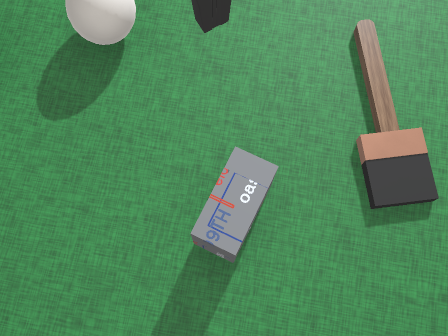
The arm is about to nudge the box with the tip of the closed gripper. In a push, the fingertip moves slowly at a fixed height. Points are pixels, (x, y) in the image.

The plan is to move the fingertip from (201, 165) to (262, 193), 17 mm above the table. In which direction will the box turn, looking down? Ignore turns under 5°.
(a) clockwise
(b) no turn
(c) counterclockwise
a
